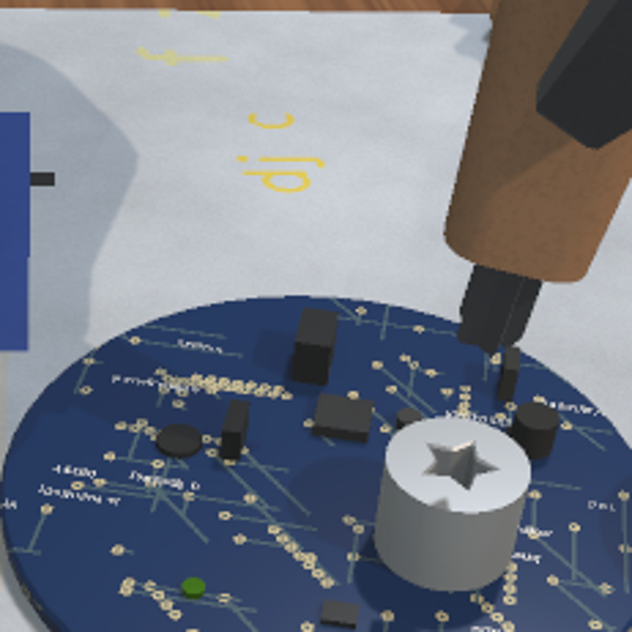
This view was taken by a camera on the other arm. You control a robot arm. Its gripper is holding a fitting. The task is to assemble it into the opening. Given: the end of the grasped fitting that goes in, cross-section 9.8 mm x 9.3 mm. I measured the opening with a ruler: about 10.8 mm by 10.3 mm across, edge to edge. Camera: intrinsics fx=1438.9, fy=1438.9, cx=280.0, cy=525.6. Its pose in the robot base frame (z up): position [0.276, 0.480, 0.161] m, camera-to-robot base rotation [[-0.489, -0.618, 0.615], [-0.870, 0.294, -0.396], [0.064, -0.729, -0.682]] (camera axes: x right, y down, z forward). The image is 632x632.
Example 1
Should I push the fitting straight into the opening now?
Not yet. Swing the fitting's upper end 6.9° to the left, pivoting on its tip. Then push it straight in.

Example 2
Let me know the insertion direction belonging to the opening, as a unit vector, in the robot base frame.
[0.00, 0.00, -1.00]

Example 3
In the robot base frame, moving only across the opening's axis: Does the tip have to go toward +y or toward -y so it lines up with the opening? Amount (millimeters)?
0 mm

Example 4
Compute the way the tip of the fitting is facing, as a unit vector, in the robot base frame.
[0.08, 0.09, -0.99]

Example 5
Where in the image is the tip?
(483,338)

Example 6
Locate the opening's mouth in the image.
(458,463)

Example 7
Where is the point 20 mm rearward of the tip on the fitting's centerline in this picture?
(525,217)

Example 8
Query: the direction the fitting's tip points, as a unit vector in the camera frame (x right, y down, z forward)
[-0.18, 0.70, 0.69]

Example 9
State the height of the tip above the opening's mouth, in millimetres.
23

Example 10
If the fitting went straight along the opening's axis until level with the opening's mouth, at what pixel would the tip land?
(459,463)

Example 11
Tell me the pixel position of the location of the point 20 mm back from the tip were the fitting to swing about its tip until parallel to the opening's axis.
(507,213)
